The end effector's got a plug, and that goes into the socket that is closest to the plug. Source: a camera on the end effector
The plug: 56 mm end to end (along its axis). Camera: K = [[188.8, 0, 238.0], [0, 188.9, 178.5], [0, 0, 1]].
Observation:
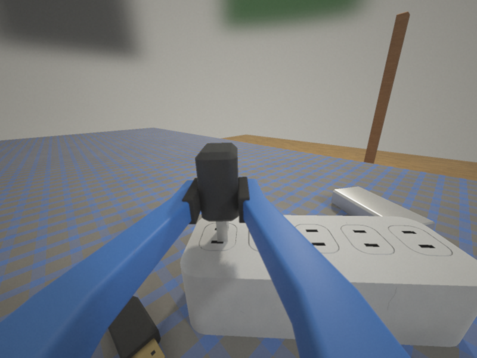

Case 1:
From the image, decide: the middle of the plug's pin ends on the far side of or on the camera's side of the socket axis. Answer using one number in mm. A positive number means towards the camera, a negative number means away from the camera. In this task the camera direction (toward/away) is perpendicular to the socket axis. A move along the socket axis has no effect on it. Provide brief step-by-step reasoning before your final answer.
Leading end at [223, 234], socket at [218, 235]
Gap along the axis ≈ 0.3 mm
Pushed straight in, it lands at [223, 234]
Its miss has a component of 0.1 px away from the camera
Scale that way ≈ 0.99 px/mm
Offset = 0.1 / 0.99 = 0.1 mm
So: -0.1
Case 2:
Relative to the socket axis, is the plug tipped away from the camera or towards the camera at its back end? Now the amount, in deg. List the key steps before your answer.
Leading end at [223, 234]
50 mm back along its center line: [218, 157]
If it were straight, that would be at [218, 157]
The difference has a component of 0.4 px towards the camera
At about 0.46 px/mm, that's 0.4 / 0.46 = 0.9 mm
Its back end leans asin(0.9 / 50) = 1° that way, so its leading end points away from the camera
So: 1° towards
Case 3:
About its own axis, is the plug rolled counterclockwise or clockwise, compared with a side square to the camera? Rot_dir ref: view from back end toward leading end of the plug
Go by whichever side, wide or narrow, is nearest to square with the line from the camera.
Clockwise
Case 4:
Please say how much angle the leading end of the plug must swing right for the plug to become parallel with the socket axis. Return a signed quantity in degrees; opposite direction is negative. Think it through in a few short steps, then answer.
Leading end at [223, 234]
50 mm back along its center line: [218, 157]
If it were straight, that would be at [218, 157]
The difference has a component of 0.6 px left
At about 1.87 px/mm, that's 0.6 / 1.87 = 0.3 mm
Its back end leans asin(0.3 / 50) = 0° that way
So: 0
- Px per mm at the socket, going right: 1.6
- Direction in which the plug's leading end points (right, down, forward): [0.03, 0.93, 0.37]
